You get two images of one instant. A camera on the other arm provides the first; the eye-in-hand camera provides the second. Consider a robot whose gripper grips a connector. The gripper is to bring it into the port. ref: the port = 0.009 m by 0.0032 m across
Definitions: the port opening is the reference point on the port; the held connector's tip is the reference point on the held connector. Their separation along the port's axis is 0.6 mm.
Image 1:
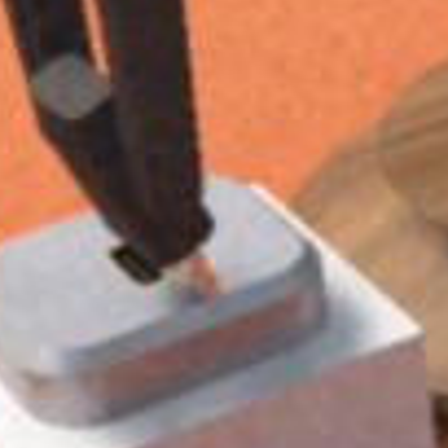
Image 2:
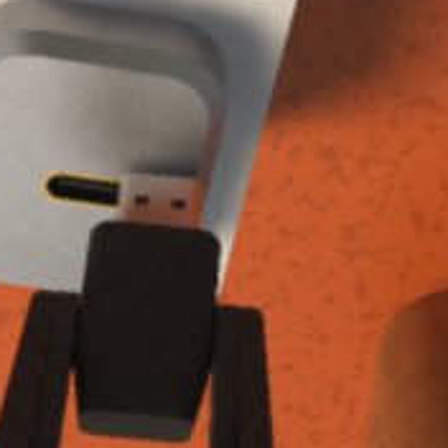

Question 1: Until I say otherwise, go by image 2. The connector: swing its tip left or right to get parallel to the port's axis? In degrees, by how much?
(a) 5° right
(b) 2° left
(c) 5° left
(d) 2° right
b

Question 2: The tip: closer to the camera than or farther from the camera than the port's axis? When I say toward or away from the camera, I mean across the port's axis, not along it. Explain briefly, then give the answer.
Image 2: tip at (162, 180), port at (90, 190)
Image 1: tip at (195, 278), port at (136, 264)
Let g be the gap along the axis, d the offset away from image 2's camera, and s the offset to the right in image 2
s ≈ 7.2 mm
In image 2 it looks -1.8 mm out along the axis: 0.63 g + 0.78 d - 0.03 s = -1.8
In image 1 it looks -2.4 mm out along the axis: 0.85 g - 0.22 d - 0.48 s = -2.4
Solving: g = 0.6 mm, d = -2.5 mm
Final answer: Closer

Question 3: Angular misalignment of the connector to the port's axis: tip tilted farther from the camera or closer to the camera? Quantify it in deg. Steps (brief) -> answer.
Tip at (162, 180)
20 mm back along its center line: (141, 365)
If it were straight, that would be at (155, 321)
The difference has a component of 54.1 px farther from the camera
At about 8.09 px/mm, that's 54.1 / 8.09 = 6.7 mm
Its back end leans asin(6.7 / 20) = 20° that way, so its tip points closer to the camera
Final answer: 20° closer

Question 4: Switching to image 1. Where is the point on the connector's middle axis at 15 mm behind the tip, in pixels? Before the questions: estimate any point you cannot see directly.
(125, 170)

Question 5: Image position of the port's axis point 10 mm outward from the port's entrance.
(120, 178)

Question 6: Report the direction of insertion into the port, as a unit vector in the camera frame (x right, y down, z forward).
[0.06, 0.83, 0.56]

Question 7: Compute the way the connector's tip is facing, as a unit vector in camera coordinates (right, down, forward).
[0.34, 0.66, 0.67]

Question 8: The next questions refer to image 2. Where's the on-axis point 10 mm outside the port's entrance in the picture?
(82, 256)

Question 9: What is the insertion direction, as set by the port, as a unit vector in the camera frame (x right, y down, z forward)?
[-0.02, -0.52, 0.86]

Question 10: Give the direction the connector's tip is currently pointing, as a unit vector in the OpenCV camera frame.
[0.05, -0.77, 0.64]

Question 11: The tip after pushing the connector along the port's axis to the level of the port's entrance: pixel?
(162, 176)

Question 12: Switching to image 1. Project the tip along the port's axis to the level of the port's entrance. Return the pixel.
(196, 283)

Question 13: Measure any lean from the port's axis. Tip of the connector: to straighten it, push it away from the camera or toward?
Toward

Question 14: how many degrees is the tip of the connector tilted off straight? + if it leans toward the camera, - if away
-7°
